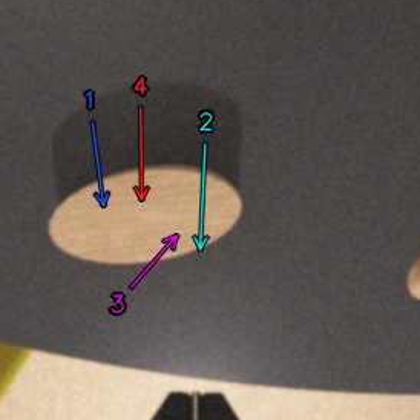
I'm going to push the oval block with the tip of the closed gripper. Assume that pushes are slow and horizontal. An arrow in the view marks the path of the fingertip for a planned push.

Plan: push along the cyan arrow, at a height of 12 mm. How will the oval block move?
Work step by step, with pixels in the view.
The push goes from (205, 143) to (200, 249).
In the view, it goes mostly down.
The center of mass is at (144, 213).
The push's line passes right of the center of mass.
Pushing down, right of the center of mass, turns it clockwise.
Answer: It slides, and turns clockwise by about 45° (seen from above).
